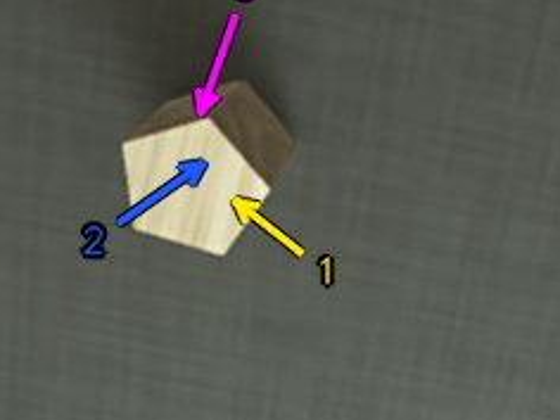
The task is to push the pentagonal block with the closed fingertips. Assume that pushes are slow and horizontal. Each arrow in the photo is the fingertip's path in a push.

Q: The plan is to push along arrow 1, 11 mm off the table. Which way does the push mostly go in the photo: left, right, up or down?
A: left

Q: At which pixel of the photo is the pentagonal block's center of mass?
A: (210, 164)

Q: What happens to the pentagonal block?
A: It slides, and turns clockwise by about 15° (seen from above).
